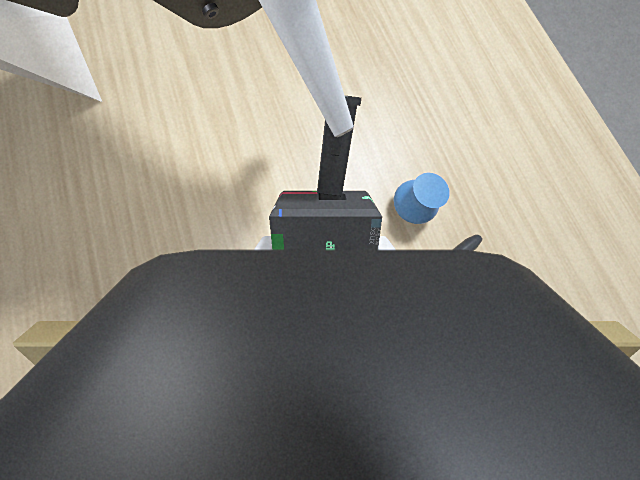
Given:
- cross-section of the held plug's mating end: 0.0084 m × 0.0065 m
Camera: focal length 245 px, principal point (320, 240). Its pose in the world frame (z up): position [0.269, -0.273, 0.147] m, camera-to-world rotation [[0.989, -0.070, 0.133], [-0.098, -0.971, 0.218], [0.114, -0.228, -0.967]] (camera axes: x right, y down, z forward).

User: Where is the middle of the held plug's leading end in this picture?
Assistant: (329, 191)
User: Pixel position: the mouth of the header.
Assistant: (332, 196)
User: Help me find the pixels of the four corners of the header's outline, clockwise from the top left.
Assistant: (318, 193), (344, 193), (346, 200), (318, 200)
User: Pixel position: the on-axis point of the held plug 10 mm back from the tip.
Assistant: (333, 162)
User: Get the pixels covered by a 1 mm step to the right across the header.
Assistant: 3.0
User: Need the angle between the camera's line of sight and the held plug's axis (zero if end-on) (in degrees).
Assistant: 71.0
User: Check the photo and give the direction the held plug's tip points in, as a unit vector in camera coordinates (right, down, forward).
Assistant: [-0.11, 0.86, 0.50]
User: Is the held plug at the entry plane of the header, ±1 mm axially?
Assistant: yes
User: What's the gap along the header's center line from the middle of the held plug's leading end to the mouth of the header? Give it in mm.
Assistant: 1 mm
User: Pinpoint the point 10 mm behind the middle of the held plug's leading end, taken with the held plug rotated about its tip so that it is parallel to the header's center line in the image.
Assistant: (329, 161)
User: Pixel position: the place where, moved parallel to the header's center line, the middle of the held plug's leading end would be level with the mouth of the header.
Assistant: (329, 194)
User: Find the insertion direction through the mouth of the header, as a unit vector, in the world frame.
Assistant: [0.00, -0.76, -0.65]
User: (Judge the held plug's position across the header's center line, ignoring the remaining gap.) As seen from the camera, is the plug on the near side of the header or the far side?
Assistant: far
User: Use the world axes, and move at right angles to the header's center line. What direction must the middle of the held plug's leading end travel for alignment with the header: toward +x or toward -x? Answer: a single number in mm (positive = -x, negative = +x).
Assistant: 0
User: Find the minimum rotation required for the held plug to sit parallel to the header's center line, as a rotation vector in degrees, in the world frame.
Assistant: [-4, -4, 5]
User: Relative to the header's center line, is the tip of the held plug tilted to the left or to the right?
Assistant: left
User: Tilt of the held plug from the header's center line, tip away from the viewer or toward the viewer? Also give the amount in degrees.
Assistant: 2.5 degrees away
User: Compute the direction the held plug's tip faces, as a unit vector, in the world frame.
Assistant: [-0.11, -0.71, -0.70]
